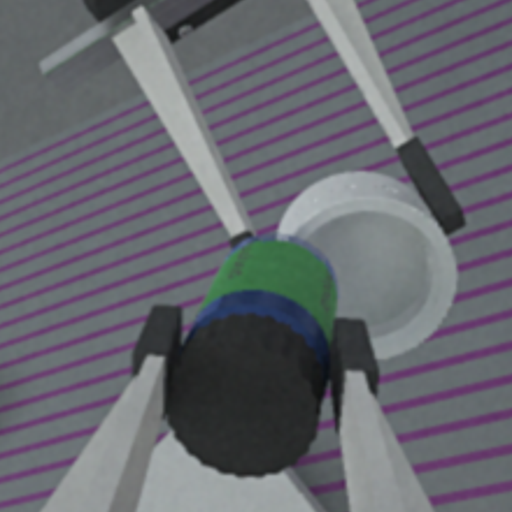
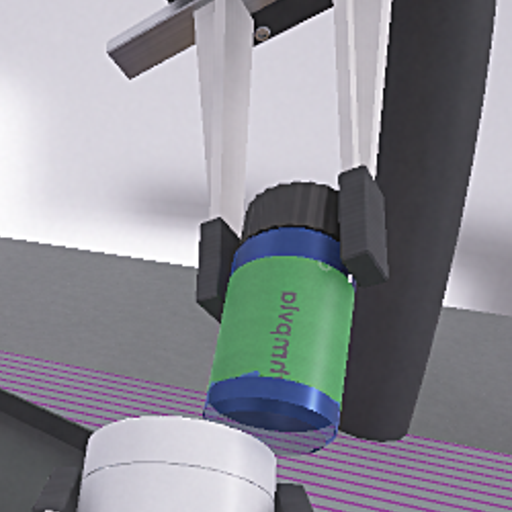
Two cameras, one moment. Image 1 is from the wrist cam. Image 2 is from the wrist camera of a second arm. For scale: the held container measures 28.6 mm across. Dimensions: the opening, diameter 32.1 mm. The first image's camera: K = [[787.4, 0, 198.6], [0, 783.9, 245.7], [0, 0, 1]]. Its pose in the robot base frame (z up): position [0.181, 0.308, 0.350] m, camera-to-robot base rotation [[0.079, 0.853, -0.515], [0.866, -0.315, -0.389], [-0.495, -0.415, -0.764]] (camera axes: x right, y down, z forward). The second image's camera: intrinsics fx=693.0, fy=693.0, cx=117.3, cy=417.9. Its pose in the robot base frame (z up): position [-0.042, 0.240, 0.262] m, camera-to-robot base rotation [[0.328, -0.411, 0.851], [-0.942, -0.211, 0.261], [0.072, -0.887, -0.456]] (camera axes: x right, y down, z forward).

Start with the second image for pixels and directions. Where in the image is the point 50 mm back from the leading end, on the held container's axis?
[297, 243]
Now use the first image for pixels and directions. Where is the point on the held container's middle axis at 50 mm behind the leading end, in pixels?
[246, 392]
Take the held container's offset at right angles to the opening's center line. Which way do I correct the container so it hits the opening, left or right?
right
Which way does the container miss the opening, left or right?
left
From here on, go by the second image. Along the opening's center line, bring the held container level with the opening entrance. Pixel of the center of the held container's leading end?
[266, 446]
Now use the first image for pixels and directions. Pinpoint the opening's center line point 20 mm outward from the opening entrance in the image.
[374, 317]
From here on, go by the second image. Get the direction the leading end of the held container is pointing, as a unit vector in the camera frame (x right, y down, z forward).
[-0.22, 0.91, -0.35]
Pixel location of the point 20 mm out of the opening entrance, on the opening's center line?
[188, 379]
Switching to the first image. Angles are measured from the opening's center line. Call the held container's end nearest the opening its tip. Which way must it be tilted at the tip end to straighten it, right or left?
left
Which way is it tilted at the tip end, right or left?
right
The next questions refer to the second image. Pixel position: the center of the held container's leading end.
[266, 434]
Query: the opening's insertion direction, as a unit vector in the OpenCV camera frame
[-0.13, 0.90, -0.41]
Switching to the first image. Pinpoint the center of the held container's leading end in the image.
[278, 286]
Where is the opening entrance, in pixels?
[365, 282]
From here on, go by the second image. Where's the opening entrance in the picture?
[180, 455]
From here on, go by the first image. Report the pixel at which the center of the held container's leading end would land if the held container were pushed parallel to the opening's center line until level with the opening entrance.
[278, 282]
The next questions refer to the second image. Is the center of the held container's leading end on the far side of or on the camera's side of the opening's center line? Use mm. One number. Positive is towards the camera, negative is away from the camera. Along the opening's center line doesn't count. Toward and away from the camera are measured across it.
+9.3
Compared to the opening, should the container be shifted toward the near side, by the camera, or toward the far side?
Toward the far side, 9.3 mm.
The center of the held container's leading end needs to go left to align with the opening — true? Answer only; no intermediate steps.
yes
